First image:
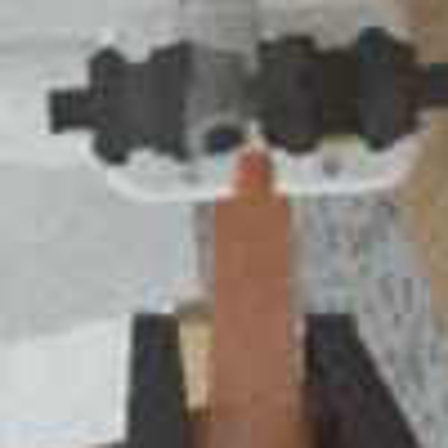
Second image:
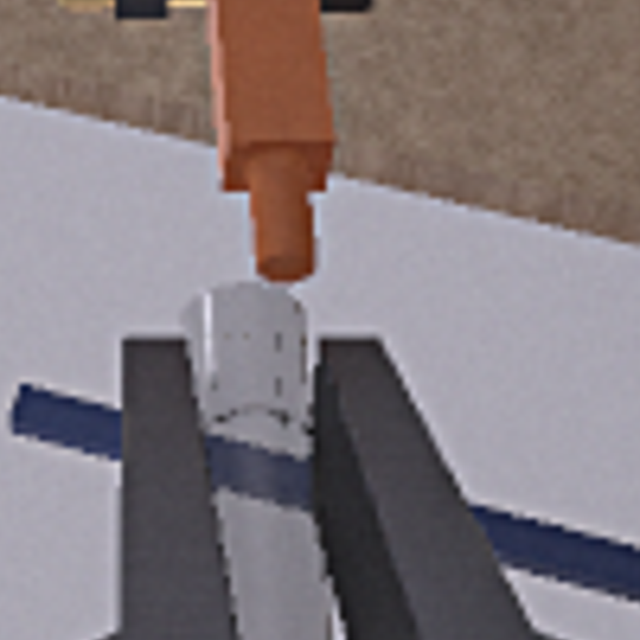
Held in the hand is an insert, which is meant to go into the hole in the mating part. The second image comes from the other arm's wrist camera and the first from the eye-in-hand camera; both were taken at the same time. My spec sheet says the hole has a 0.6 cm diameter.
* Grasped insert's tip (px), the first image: (254, 163)
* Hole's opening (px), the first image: (223, 142)
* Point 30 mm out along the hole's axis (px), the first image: (221, 285)
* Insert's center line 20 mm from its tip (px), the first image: (254, 263)
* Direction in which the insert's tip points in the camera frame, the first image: [0.10, -0.65, 0.76]
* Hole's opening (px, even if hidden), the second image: (241, 316)
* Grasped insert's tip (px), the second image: (287, 269)
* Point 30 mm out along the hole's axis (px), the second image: (223, 59)
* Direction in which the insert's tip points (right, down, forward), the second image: [0.01, 0.82, -0.57]
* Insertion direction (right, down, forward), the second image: [0.00, 0.79, -0.61]
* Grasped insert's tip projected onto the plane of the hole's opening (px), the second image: (290, 313)
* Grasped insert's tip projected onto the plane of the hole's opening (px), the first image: (254, 142)
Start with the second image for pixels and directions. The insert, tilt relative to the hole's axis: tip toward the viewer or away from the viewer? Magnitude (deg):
Away, 3 deg
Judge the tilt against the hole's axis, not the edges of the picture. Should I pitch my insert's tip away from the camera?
No.
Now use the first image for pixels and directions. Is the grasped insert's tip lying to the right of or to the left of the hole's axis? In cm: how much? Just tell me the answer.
Right, 0.4 cm
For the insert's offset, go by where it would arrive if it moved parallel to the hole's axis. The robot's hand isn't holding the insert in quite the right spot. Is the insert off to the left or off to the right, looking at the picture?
It's off to the right.
